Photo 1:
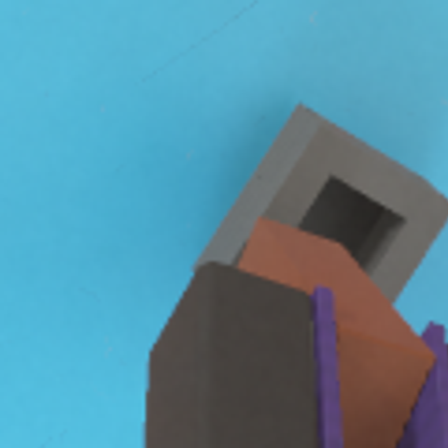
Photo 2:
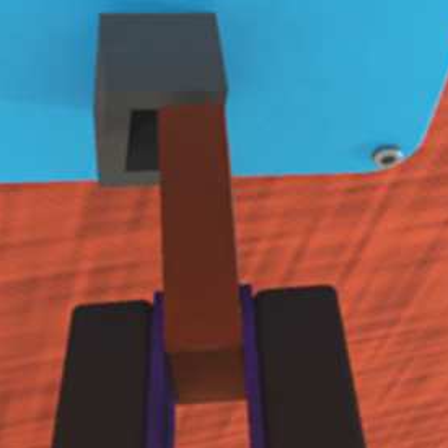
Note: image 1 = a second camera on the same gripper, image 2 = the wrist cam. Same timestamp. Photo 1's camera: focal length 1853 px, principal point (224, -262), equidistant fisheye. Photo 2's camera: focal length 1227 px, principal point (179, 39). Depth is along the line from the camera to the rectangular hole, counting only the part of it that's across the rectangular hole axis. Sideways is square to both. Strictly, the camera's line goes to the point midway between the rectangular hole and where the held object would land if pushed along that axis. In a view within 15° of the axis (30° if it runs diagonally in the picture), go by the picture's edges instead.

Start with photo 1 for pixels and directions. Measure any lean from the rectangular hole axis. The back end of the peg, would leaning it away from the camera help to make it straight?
No
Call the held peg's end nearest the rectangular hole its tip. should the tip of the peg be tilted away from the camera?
yes
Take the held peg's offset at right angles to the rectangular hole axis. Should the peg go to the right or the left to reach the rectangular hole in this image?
The right
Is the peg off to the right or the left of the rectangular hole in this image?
The left
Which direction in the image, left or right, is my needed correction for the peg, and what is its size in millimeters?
Right, 6.1 mm
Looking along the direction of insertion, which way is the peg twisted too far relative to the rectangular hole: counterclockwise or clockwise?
counterclockwise
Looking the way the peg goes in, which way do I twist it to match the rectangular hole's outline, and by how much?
Clockwise, 11°
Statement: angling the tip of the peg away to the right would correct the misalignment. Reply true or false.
true
